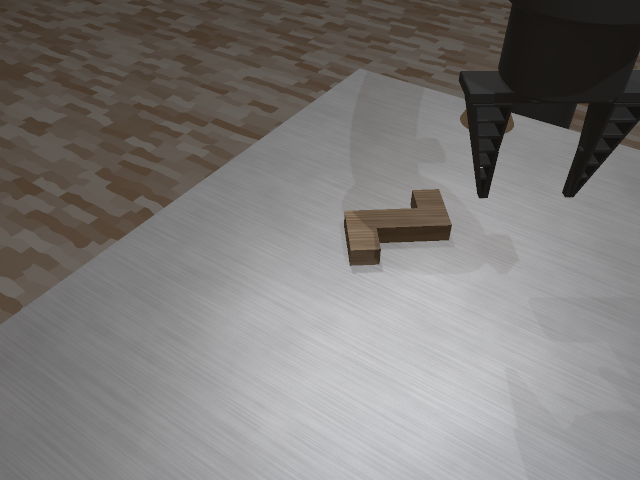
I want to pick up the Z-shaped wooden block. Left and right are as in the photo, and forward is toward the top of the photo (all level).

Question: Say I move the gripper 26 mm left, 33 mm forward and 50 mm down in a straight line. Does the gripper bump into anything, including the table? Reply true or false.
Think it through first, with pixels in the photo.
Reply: Path of the gripper's tip: [524, 195] to [455, 224]
Height above the table: 90 mm to 40 mm
Nothing is in the way.
Answer: false
